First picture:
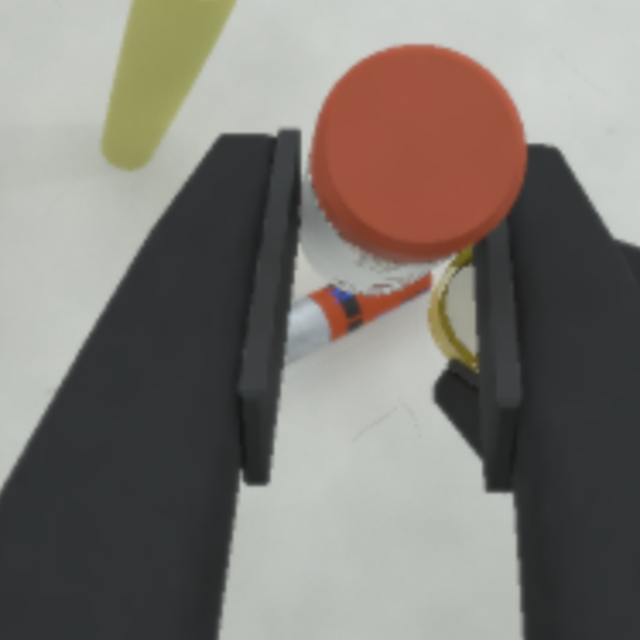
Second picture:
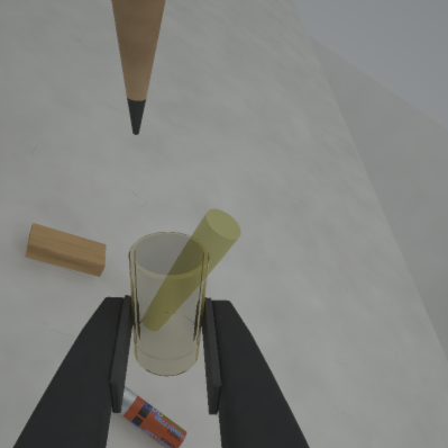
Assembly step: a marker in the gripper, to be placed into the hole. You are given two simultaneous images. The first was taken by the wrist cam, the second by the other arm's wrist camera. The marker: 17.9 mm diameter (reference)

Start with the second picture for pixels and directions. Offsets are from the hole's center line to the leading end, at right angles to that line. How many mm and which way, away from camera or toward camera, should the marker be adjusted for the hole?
25 mm toward the camera.

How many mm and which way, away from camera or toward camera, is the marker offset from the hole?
25 mm away from the camera.

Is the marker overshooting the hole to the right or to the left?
left

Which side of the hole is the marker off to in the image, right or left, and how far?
Left, 9 mm

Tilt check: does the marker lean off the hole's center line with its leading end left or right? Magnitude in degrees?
3° left

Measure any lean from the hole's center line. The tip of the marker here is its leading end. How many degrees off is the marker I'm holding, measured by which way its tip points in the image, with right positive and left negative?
-3°

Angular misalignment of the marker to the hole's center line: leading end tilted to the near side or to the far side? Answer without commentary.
far side
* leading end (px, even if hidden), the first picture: [346, 254]
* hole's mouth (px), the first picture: [506, 302]
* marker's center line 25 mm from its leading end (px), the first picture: [360, 234]
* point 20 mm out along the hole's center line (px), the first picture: [519, 294]
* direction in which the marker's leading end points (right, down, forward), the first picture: [-0.12, 0.09, 0.99]
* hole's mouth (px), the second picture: [169, 253]
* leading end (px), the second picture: [135, 133]
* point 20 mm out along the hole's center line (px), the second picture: [171, 186]
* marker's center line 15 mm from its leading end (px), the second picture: [136, 74]
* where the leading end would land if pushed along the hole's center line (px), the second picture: [138, 207]
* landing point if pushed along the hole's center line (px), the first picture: [350, 268]

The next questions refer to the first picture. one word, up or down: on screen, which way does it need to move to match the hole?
down

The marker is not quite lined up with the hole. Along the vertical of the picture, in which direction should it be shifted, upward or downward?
Downward
